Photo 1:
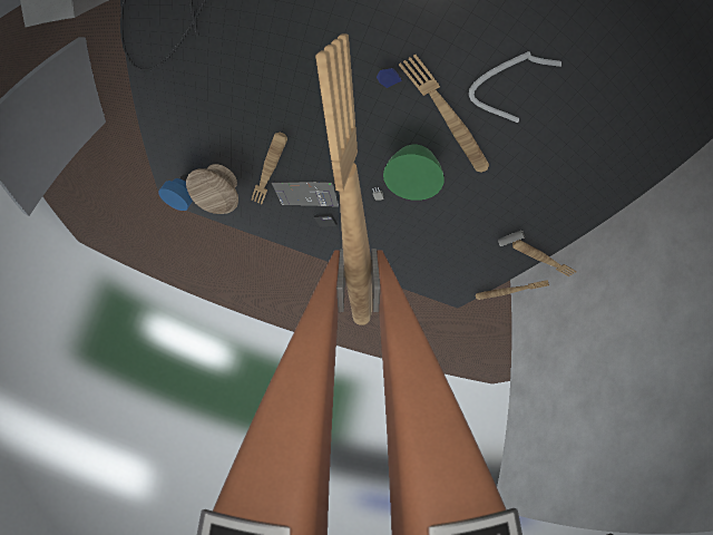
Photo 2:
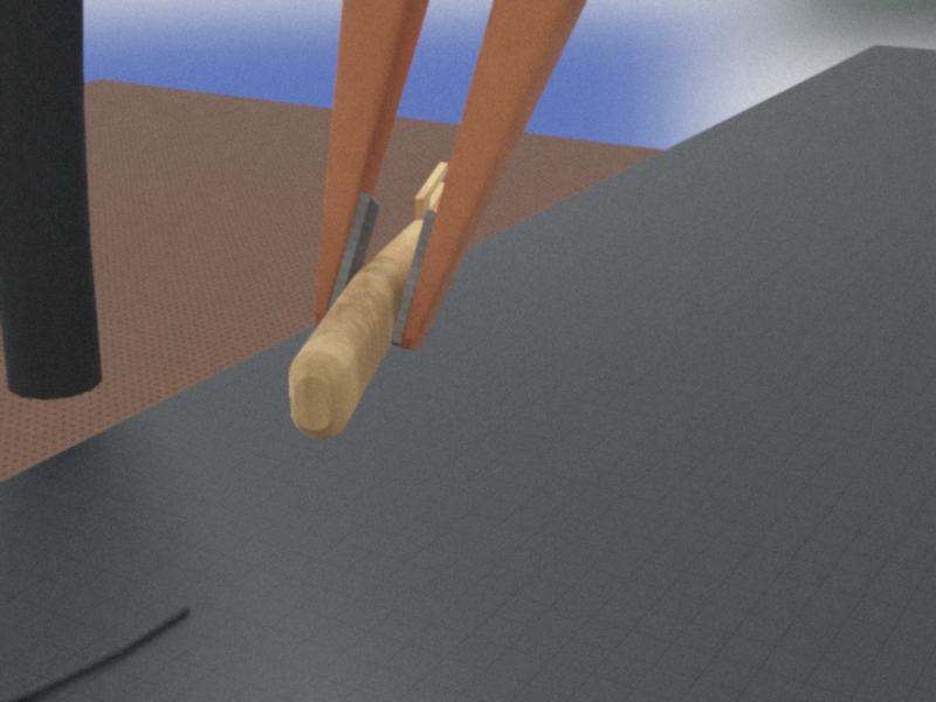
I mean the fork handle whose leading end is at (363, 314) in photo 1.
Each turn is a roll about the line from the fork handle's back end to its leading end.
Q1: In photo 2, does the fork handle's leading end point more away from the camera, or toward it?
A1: Toward
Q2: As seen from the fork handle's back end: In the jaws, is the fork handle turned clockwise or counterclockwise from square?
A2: Clockwise
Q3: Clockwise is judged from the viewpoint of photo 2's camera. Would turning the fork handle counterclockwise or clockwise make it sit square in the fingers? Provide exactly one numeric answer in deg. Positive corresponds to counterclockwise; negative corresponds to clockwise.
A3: -12
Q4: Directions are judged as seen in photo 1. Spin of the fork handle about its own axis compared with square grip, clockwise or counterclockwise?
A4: Clockwise
